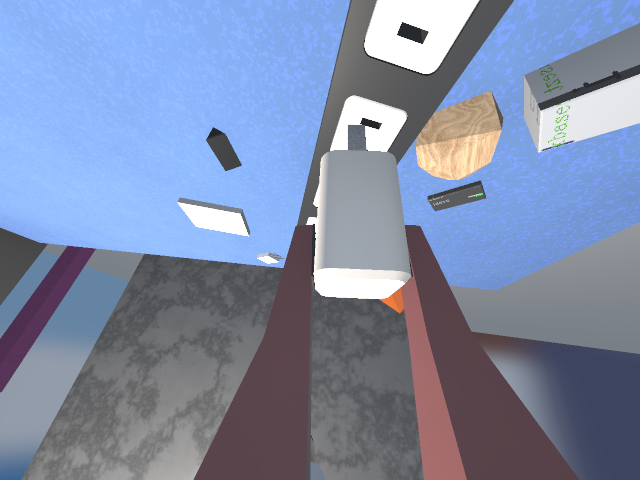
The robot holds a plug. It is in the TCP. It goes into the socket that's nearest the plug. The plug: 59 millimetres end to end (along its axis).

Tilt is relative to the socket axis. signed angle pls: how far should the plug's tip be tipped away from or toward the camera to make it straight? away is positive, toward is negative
+2°

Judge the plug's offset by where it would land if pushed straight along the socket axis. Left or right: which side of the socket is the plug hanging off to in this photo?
left

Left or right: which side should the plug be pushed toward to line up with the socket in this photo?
right

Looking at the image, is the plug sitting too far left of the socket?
Yes

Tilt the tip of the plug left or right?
Right

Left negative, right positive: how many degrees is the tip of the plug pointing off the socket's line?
-6°

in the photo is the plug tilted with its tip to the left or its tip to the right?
left

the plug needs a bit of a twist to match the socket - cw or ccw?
cw
